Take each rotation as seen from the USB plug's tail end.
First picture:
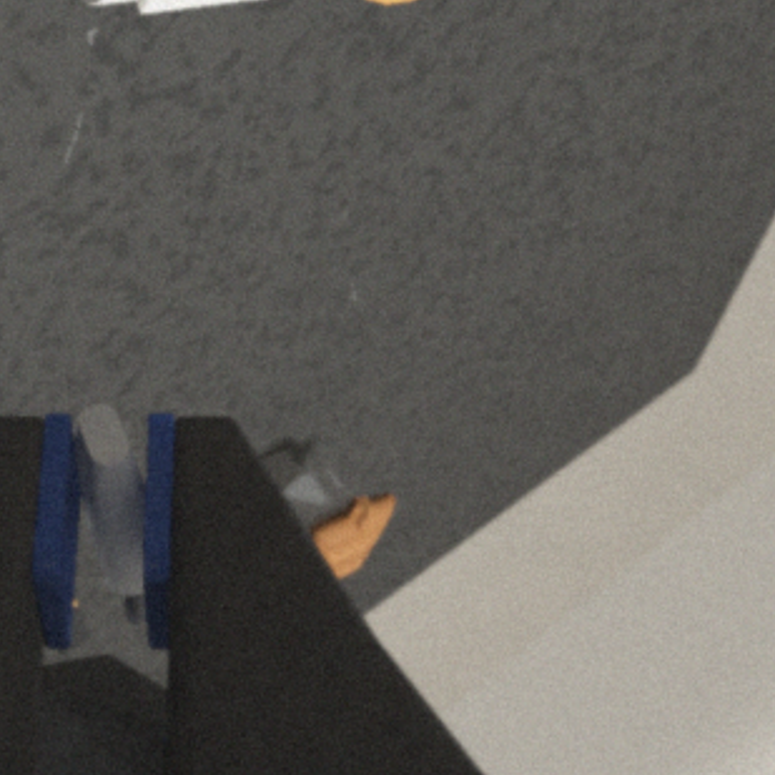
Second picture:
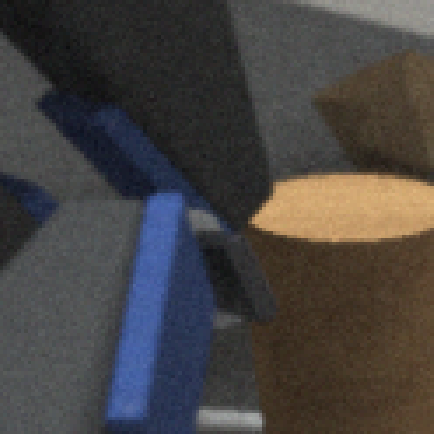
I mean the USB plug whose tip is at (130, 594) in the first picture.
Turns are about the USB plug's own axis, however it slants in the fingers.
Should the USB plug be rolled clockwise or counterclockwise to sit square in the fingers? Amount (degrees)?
Clockwise, 19°
